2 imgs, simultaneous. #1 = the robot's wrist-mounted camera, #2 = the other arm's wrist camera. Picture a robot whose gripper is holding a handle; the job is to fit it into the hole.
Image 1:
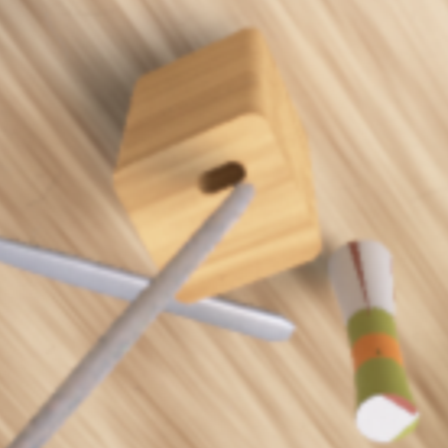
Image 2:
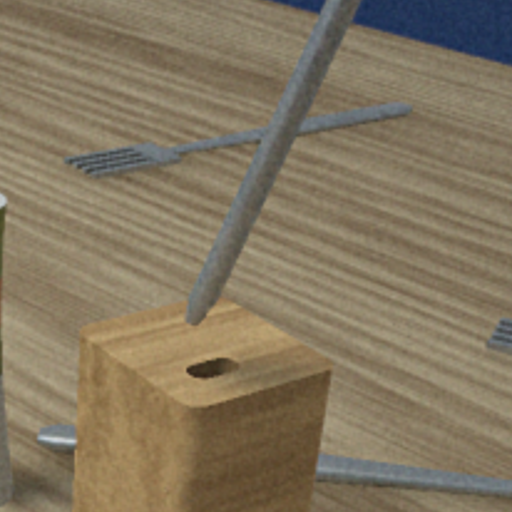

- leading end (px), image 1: (244, 194)
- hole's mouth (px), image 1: (221, 178)
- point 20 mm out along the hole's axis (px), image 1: (219, 224)
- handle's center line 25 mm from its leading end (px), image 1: (196, 249)
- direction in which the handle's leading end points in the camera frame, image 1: [0.49, -0.50, 0.71]
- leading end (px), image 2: (193, 319)
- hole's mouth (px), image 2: (213, 368)
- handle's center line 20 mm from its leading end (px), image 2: (245, 208)
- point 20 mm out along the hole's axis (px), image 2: (225, 255)
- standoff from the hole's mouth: 9.5 mm
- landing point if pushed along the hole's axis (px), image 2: (188, 372)
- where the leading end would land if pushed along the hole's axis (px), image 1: (244, 173)
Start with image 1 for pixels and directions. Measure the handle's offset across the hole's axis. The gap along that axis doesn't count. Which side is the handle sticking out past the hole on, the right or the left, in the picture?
right
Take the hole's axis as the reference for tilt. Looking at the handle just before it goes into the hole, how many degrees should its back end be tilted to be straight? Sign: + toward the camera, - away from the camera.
-2.1°
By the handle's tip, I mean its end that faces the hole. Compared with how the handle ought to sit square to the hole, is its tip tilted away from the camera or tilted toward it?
Away from the camera
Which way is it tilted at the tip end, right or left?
right
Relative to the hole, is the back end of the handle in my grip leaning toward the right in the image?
No
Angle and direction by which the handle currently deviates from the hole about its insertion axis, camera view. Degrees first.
36.0° counterclockwise
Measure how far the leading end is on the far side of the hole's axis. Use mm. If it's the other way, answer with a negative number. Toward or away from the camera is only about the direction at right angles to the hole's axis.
-1.1
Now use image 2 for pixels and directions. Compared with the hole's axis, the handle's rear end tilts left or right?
right
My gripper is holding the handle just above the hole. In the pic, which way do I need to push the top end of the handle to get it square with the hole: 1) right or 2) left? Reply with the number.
2
